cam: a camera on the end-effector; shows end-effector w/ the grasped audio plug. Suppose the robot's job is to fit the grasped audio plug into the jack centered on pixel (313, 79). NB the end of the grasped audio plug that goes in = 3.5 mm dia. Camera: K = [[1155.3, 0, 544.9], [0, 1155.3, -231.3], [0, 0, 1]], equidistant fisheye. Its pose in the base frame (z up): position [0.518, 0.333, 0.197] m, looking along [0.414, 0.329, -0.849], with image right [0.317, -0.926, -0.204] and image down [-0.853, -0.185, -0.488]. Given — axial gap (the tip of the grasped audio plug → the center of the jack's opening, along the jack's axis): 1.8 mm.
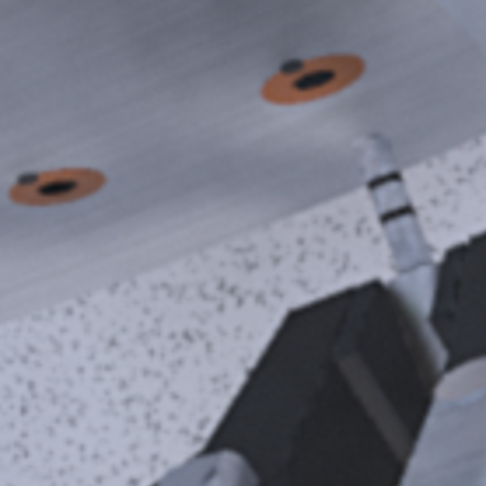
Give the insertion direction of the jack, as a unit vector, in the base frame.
[0.75, 0.66, 0.00]

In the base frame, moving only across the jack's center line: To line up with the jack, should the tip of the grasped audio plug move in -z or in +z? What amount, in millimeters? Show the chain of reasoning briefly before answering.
Move right ≈ -3.1 mm, along [0.64, -0.72, -0.27]
Move away from the camera ≈ -14.7 mm, along [-0.18, 0.20, -0.96]
z: -3.1 × -0.27 + -14.7 × -0.96 = 14.9 mm
Answer: 14.9 mm +z

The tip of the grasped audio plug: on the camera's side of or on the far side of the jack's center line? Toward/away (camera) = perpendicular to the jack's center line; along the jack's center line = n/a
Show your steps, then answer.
Tip at (369, 139), jack at (313, 79)
Gap along the axis ≈ 1.8 mm
Pushed straight in, it lands at (363, 122)
Its miss has a component of 55.7 px away from the camera
Scale that way ≈ 3.79 px/mm
Offset = 55.7 / 3.79 = 14.7 mm
Answer: far side

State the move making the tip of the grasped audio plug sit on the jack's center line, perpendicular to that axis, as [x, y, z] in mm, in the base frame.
[0.7, -0.8, 15.0]

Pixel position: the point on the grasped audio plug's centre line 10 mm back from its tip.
(404, 234)

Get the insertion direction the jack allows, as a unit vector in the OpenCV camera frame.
[-0.37, -0.76, 0.53]

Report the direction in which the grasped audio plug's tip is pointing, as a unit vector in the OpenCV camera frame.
[-0.38, -0.79, 0.49]
